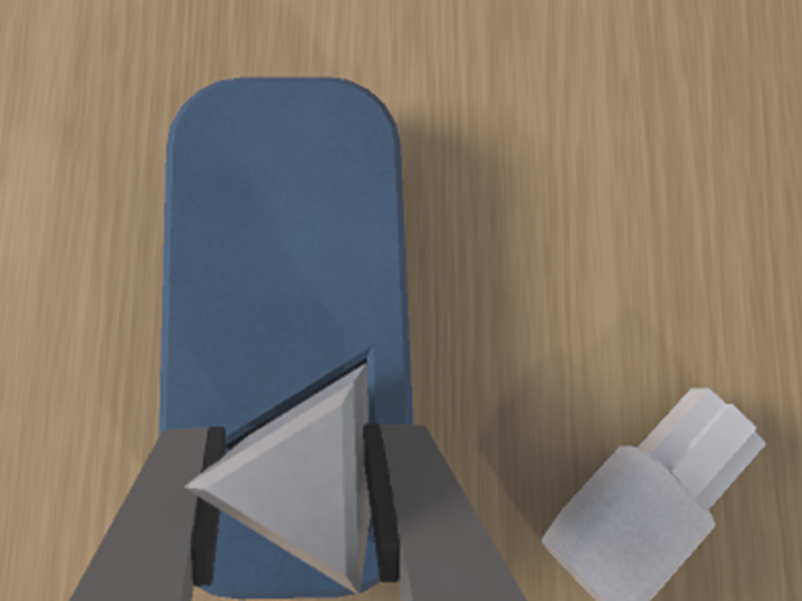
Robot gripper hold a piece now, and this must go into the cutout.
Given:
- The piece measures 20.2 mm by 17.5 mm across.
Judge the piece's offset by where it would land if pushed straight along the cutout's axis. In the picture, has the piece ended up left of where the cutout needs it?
No
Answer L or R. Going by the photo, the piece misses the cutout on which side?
R
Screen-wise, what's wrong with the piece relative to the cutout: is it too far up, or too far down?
It's too far up on the screen.
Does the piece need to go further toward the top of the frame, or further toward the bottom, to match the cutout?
Further toward the bottom
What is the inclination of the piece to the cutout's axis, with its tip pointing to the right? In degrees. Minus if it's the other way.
6.4
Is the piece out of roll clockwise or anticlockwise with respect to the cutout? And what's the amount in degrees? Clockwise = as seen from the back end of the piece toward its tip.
0.0°
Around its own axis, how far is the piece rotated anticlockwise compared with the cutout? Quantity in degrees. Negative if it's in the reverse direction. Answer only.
0.0
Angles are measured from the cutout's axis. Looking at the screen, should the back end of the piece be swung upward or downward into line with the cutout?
upward
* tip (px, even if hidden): x=329, y=434
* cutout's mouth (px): x=321, y=444
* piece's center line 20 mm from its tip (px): x=317, y=454
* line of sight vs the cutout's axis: 3.5°
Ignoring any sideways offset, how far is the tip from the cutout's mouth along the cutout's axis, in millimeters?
Can't tell exactly when looking along the axis: probably 0 to 6 mm. A look from the side would help.
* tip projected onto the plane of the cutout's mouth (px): x=328, y=433
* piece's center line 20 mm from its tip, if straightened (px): x=335, y=441
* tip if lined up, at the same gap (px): x=321, y=445
